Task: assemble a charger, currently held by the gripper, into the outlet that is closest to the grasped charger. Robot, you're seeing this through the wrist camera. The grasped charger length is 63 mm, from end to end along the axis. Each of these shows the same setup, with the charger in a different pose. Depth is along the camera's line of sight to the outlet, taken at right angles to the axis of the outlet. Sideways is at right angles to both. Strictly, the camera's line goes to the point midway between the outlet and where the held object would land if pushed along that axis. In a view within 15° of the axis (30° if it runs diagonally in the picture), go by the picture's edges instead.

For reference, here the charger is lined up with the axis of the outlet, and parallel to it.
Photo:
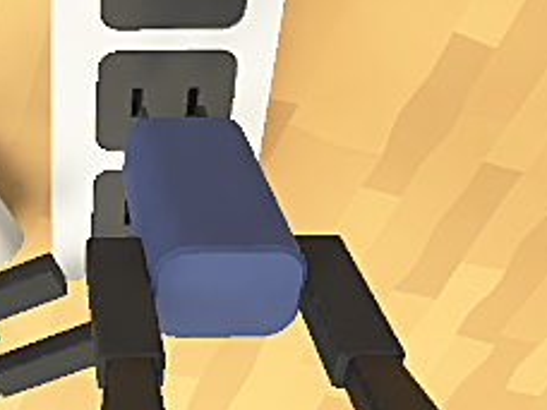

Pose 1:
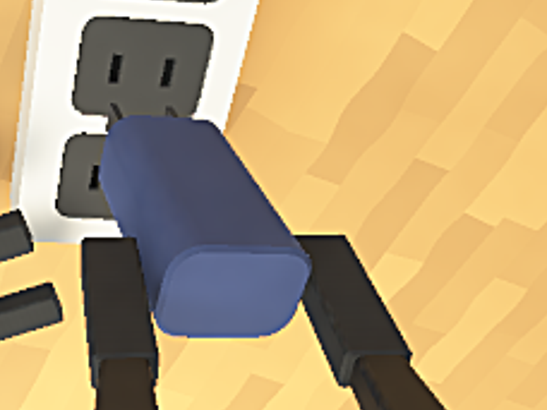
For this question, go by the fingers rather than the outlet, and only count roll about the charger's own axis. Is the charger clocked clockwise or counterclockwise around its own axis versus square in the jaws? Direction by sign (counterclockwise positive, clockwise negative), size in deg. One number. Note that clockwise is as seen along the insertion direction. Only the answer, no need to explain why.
-8

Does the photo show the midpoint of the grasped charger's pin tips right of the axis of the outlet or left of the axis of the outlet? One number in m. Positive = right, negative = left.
-0.0048

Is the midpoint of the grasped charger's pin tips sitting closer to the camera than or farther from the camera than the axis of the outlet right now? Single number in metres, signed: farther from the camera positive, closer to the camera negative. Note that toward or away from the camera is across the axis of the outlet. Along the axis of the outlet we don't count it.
0.0009

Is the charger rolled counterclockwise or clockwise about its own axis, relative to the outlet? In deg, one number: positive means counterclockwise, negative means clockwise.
-1

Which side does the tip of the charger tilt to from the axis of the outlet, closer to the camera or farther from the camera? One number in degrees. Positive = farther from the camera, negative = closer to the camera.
-2

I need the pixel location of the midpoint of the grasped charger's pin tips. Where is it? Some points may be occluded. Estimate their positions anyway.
(138, 117)

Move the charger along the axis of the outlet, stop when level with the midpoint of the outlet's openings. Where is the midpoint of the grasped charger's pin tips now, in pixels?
(124, 82)

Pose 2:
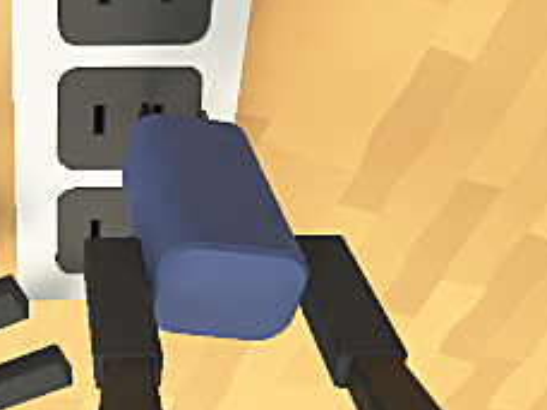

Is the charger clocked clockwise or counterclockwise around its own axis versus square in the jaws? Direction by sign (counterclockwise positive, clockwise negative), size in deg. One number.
-8

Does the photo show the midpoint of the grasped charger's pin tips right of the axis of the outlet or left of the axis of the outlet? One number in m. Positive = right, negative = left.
0.0089

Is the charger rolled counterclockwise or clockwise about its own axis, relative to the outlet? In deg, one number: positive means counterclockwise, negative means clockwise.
-8

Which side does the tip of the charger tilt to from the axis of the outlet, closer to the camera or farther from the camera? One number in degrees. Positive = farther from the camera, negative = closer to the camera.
0

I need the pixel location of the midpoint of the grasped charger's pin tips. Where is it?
(170, 118)

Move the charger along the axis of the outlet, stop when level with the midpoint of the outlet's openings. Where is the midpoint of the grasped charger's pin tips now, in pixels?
(170, 118)

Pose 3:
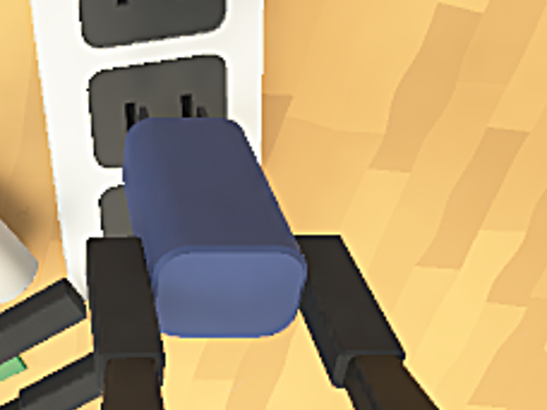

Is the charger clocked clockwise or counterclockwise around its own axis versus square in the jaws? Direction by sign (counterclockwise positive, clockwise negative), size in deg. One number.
-1

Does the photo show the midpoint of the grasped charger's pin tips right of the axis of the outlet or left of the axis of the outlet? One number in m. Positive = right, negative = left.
0.0017

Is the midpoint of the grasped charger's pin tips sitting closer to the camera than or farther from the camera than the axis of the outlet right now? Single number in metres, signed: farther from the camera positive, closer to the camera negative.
-0.0009

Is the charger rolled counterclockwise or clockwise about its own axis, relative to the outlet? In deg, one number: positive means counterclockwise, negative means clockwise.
-8

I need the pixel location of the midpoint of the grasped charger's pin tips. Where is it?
(170, 118)

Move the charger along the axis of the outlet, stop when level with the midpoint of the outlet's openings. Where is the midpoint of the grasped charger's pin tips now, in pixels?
(164, 106)

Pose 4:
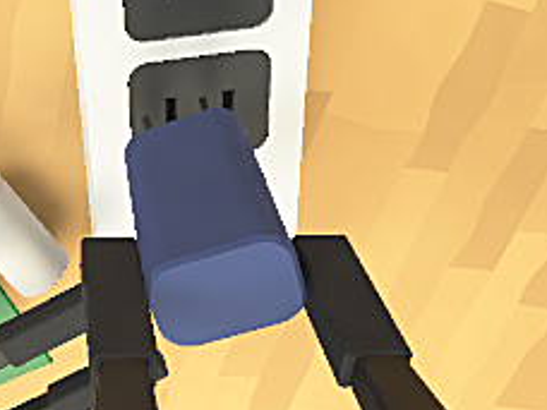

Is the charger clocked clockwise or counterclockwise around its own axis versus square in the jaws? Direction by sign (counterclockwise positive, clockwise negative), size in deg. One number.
21

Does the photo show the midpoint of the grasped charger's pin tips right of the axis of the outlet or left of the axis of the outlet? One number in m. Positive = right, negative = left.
-0.0053

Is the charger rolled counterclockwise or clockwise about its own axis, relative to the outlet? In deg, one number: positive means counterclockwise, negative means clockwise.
15

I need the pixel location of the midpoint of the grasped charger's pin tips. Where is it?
(177, 118)

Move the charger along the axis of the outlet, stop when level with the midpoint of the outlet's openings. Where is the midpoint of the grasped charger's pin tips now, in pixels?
(174, 111)

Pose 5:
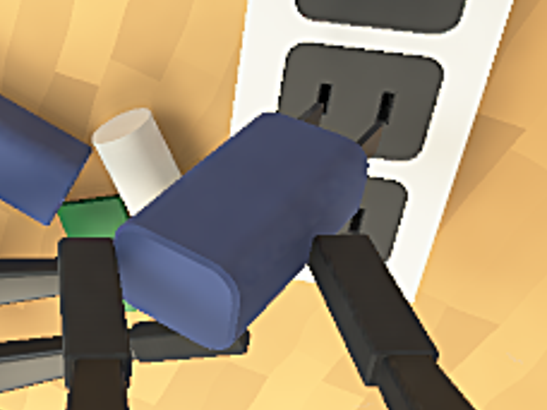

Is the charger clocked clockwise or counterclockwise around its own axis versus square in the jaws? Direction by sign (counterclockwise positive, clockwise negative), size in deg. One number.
3

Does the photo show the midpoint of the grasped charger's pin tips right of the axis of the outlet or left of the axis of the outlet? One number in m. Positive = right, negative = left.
-0.0007

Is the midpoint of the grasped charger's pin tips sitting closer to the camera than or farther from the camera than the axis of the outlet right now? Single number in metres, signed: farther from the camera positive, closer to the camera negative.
-0.0014

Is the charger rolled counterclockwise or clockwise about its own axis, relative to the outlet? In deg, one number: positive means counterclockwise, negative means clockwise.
0

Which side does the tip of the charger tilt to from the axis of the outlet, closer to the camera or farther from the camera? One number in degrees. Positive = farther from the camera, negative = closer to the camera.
-1

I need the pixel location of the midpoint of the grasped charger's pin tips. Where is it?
(347, 125)

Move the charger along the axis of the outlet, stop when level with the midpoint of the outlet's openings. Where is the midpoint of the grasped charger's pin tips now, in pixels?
(351, 97)
